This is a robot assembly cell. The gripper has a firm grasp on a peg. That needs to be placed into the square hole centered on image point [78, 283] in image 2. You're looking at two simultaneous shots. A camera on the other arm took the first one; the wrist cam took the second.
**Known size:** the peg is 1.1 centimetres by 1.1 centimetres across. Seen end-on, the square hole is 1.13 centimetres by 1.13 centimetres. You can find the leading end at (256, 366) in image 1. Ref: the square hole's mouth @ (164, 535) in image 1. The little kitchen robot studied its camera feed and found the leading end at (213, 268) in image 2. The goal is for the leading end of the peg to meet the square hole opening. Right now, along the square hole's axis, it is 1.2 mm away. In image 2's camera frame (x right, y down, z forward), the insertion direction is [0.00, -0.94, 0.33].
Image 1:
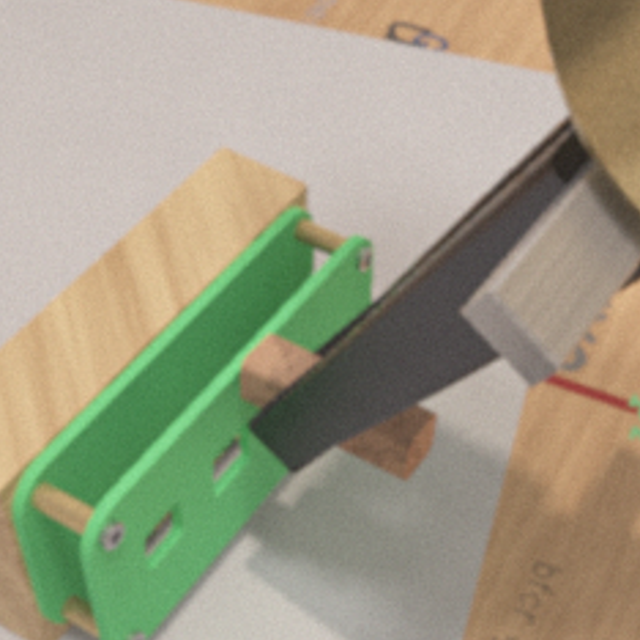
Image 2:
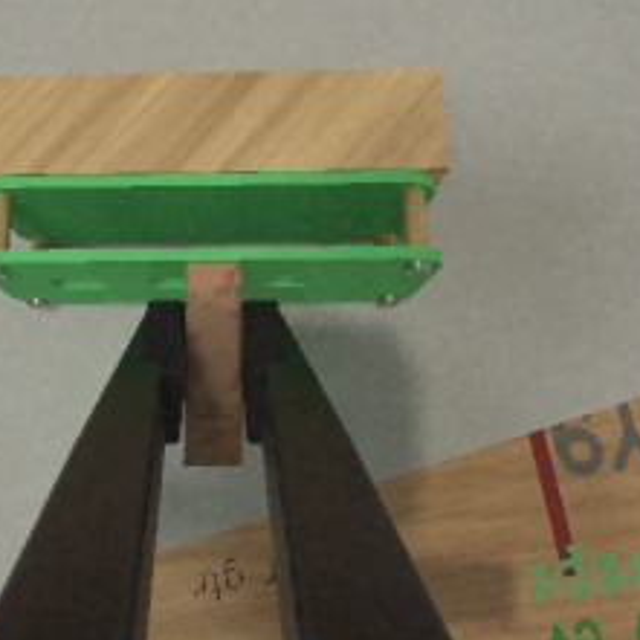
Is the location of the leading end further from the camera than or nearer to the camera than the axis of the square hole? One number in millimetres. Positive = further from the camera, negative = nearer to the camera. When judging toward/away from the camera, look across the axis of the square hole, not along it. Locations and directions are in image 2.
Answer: -25

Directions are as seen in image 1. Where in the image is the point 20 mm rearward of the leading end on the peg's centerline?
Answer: (344, 409)

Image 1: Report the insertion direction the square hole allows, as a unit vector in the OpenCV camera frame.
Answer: [-0.86, -0.44, 0.27]

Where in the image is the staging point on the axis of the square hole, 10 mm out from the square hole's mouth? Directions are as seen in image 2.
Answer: (75, 328)

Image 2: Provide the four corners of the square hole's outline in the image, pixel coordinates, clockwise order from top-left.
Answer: (47, 278), (99, 278), (107, 288), (58, 288)

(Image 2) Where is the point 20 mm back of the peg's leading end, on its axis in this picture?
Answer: (213, 371)

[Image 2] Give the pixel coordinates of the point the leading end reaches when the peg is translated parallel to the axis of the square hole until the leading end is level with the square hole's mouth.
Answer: (213, 262)

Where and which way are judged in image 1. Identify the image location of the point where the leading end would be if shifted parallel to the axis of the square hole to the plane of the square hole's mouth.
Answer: (251, 363)
